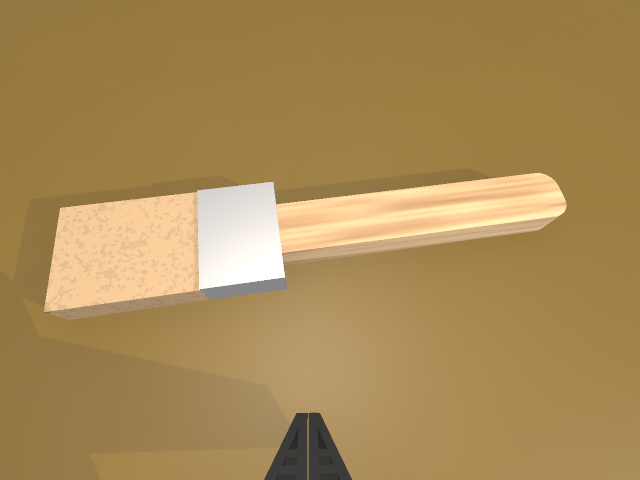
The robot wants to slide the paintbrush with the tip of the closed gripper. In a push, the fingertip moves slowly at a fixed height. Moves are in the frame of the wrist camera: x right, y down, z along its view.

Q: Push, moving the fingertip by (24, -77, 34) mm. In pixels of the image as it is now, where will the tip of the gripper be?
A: (374, 180)

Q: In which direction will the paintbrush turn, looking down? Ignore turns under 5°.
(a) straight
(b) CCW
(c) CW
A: b
